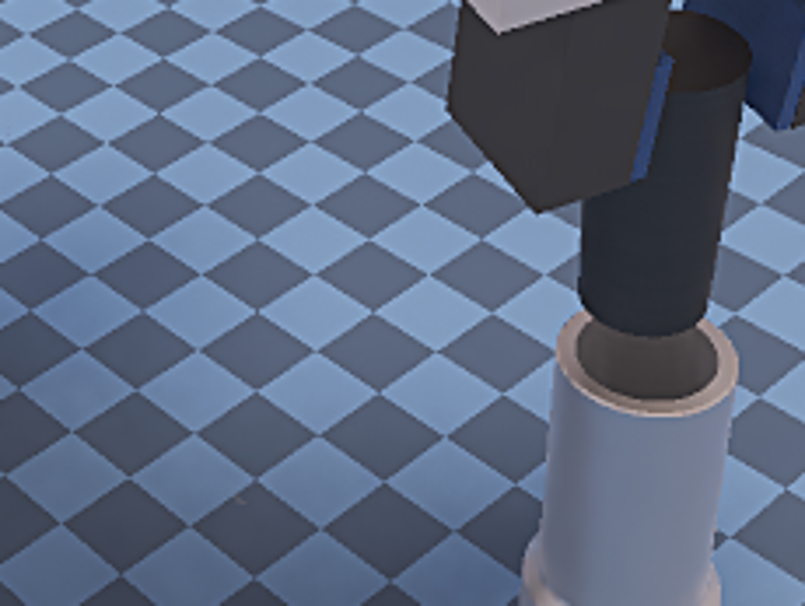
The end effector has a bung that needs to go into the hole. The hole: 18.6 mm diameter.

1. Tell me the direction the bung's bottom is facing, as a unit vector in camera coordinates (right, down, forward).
[0.09, 0.83, 0.54]
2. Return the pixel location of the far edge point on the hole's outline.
(651, 309)
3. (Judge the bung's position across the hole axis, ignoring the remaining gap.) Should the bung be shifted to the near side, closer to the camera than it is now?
Yes
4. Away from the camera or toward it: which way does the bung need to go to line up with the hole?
toward
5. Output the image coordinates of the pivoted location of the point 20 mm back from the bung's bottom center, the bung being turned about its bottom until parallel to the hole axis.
(655, 176)
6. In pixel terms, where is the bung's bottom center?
(642, 295)
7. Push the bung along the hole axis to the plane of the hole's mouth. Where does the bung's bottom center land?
(638, 336)
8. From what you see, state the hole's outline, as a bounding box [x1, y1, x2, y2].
[575, 308, 719, 401]
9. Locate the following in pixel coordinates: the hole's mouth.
(646, 353)
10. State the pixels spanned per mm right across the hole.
7.8
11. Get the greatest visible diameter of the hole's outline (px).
145
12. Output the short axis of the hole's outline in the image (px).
91
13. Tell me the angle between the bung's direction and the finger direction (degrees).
8.0
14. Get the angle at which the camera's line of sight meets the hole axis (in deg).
48.5
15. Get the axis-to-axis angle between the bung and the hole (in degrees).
0.0
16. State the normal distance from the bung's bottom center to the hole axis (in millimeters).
3.5
